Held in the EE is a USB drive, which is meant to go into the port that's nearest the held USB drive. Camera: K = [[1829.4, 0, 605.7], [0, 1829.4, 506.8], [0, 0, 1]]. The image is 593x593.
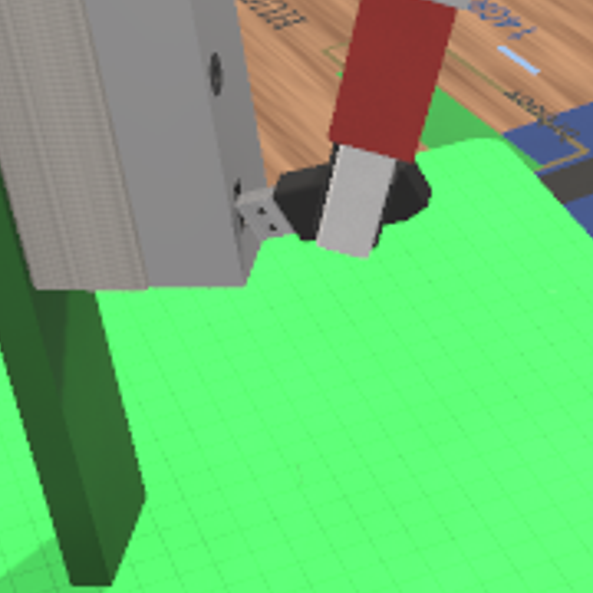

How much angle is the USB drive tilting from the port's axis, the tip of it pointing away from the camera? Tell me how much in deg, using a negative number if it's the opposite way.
17

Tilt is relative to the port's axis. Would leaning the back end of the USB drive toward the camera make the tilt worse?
Yes

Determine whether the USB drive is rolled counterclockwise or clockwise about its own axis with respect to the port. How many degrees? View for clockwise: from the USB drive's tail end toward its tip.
Unclear from this view: probably between 1 degree counterclockwise and 32 degrees counterclockwise. I'd look again from closer, or from another side.

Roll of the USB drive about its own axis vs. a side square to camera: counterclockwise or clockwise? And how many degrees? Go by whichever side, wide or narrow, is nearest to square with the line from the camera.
Can't tell exactly from this view: probably between 30 degrees counterclockwise and 61 degrees counterclockwise. A closer look or another angle would help.

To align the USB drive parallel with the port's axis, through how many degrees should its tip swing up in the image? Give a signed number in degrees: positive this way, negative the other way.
11

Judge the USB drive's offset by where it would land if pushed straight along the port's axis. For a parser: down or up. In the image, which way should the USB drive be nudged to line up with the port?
up

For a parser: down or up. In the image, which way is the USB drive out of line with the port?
down

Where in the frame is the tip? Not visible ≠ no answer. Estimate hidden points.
[249, 217]

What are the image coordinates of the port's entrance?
[240, 205]

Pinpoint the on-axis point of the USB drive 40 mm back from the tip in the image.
[392, 186]

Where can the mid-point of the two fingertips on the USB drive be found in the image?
[351, 210]

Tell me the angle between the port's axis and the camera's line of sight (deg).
75 degrees

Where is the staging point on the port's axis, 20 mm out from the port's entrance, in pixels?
[321, 205]

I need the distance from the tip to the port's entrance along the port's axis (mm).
2.3 mm

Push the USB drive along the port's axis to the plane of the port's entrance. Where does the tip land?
[240, 217]

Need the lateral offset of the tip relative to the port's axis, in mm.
2.9 mm
